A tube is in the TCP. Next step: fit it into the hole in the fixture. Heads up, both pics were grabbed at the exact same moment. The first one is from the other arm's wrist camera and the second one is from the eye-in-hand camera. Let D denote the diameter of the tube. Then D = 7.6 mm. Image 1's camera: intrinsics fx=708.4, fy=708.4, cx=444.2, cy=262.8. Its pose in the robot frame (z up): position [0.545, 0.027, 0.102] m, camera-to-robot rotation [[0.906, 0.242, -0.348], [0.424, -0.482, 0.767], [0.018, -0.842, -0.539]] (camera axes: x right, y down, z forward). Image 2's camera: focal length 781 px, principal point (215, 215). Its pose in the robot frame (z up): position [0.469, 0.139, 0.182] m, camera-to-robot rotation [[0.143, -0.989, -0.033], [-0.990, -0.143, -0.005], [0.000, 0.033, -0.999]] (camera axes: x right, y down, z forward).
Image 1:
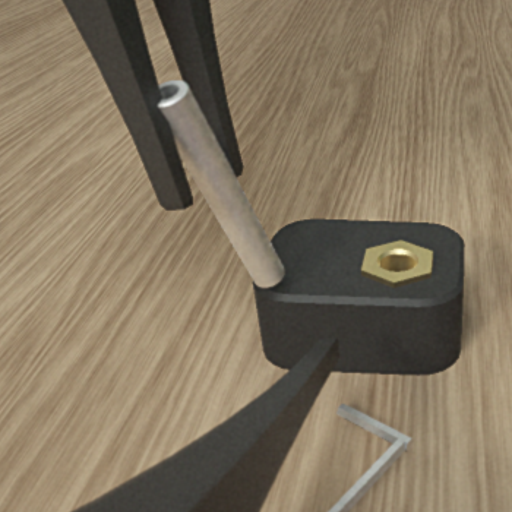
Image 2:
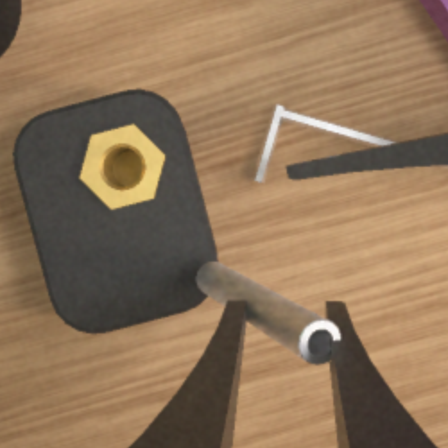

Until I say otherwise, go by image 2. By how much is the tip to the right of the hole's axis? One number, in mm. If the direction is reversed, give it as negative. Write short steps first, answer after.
Tip at (212, 278), hole at (122, 166)
Gap along the axis ≈ 3.2 mm
Pushed straight in, it lands at (212, 276)
Its miss has a component of 89.9 px right
Scale that way ≈ 4.39 px/mm
Offset = 89.9 / 4.39 = 20.5 mm
Answer: 20.5
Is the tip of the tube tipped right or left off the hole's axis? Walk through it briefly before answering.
Tip at (212, 278)
50 mm back along its center line: (312, 337)
If it were straight, that would be at (211, 313)
The difference has a component of 101.9 px right
At about 6.17 px/mm, that's 101.9 / 6.17 = 16.5 mm
Its rear end leans asin(16.5 / 50) = 19° that way, so its tip points left
Answer: left
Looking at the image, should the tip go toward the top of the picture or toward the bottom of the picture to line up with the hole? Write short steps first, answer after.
Tip at (212, 278), hole at (122, 166)
Gap along the axis ≈ 3.2 mm
Pushed straight in, it lands at (212, 276)
Its miss has a component of 109.5 px toward the bottom of the picture
Scale that way ≈ 4.39 px/mm
Offset = 109.5 / 4.39 = 24.9 mm
Answer: up
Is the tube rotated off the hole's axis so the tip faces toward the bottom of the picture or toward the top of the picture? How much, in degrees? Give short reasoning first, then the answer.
Tip at (212, 278)
50 mm back along its center line: (312, 337)
If it were straight, that would be at (211, 313)
The difference has a component of 27.5 px toward the bottom of the picture
At about 6.14 px/mm, that's 27.5 / 6.14 = 4.5 mm
Its rear end leans asin(4.5 / 50) = 5° that way, so its tip points toward the top of the picture
Answer: up, 5°
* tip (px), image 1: (269, 274)
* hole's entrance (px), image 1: (397, 260)
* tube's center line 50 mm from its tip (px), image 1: (174, 105)
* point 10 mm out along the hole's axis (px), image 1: (397, 226)
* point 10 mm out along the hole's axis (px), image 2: (116, 165)
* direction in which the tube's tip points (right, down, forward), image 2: [-0.33, -0.12, 0.94]
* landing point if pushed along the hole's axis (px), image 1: (270, 286)
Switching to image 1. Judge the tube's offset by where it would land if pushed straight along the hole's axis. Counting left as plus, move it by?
-31.4 mm
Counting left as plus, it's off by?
31.4 mm
